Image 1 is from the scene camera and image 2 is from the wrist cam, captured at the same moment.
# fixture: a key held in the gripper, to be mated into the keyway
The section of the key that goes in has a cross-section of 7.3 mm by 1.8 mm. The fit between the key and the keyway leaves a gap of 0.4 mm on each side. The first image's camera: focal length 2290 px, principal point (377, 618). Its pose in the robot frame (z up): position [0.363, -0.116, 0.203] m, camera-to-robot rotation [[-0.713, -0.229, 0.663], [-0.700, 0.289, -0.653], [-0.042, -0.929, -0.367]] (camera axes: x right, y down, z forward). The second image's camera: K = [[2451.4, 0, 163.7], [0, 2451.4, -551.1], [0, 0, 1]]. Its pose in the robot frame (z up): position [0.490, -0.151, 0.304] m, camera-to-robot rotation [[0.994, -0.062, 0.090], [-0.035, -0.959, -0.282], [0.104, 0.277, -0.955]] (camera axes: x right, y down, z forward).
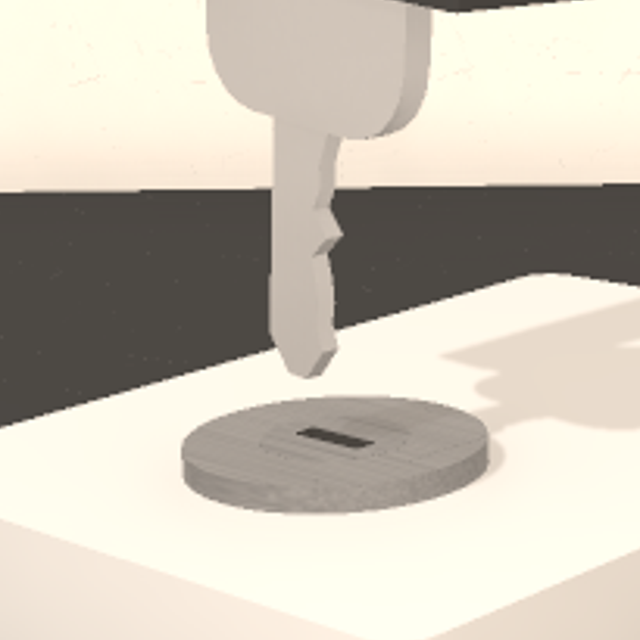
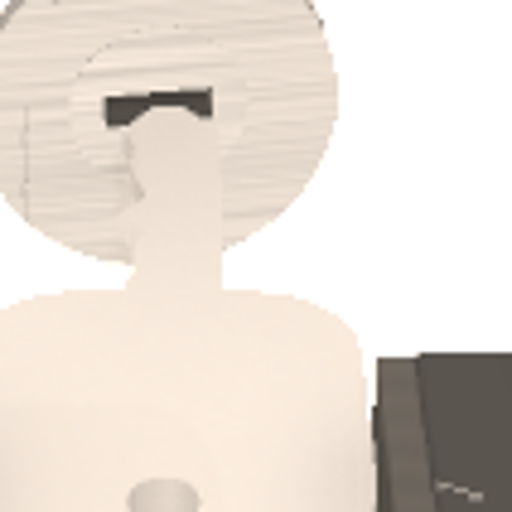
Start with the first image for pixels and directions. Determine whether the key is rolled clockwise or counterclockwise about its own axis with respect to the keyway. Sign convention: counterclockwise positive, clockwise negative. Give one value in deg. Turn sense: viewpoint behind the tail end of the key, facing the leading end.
-2
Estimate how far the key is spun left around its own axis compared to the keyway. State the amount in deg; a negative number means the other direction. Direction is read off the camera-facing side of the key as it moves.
2
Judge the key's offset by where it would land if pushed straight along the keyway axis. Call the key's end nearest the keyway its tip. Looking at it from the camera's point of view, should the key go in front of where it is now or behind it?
behind
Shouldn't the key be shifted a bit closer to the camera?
No
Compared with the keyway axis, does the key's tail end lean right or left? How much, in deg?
Right, 4 deg
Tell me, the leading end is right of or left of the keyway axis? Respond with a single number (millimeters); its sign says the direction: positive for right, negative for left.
-2.3
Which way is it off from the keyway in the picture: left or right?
Left
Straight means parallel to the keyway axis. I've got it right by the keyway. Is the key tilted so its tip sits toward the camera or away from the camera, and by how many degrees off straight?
Tip away from the camera, 5°
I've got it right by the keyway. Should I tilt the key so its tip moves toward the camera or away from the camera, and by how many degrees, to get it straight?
Tip toward the camera, 5°
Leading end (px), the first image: (305, 374)
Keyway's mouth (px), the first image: (334, 438)
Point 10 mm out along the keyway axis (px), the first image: (329, 327)
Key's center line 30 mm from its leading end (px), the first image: (314, 22)
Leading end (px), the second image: (167, 118)
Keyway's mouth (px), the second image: (158, 107)
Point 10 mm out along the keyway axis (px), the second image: (173, 183)
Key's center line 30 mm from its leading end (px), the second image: (164, 394)
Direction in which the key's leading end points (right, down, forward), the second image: [0.01, -0.28, 0.96]
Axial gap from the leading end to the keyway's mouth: 6.6 mm
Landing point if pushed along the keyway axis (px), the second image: (158, 70)
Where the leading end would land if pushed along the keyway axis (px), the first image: (309, 446)
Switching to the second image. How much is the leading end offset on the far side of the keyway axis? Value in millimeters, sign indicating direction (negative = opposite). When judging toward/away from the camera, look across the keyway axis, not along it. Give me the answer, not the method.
-3.0
